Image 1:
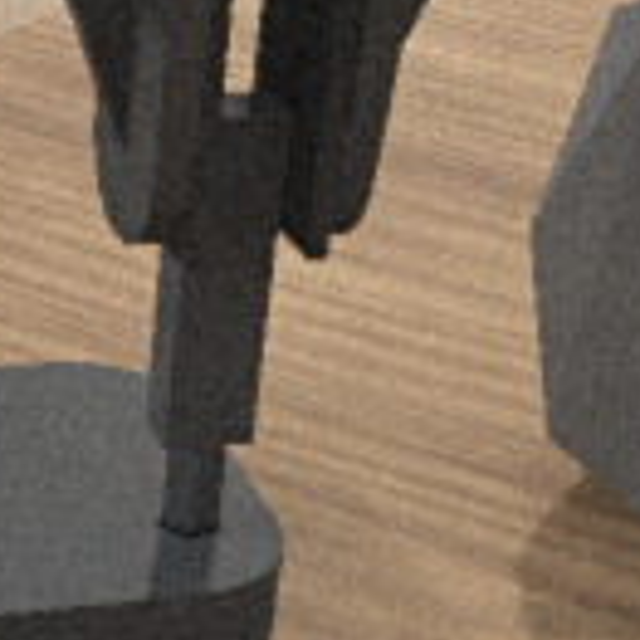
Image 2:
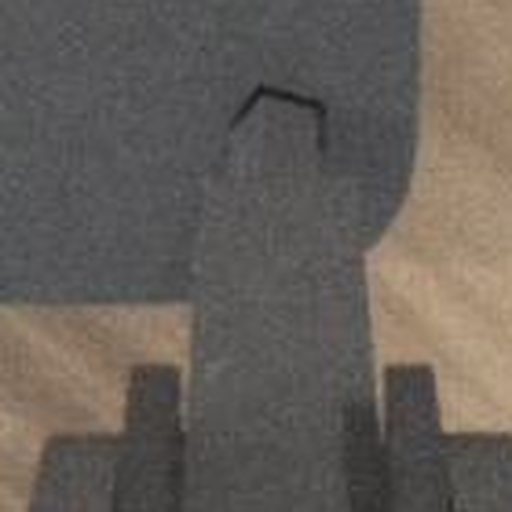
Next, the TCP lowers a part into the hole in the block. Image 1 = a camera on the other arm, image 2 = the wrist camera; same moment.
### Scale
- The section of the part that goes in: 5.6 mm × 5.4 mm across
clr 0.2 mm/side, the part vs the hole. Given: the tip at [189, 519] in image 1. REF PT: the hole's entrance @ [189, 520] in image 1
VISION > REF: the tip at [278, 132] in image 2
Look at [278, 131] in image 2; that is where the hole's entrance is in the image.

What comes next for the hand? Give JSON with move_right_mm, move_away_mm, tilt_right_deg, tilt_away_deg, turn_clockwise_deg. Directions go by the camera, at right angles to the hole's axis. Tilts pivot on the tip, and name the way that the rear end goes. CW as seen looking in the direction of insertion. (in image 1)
{"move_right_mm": 0.0, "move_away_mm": 0.0, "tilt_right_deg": 0, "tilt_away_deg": 0, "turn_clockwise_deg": 0}
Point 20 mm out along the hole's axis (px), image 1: [209, 327]
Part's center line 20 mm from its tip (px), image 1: [209, 325]
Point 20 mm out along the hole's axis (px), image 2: [280, 343]
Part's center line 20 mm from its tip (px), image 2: [280, 345]
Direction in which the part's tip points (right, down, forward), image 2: [0.02, -0.37, 0.93]
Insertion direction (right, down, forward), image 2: [0.02, -0.37, 0.93]
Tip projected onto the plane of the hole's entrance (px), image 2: [278, 131]
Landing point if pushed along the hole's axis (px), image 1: [189, 520]
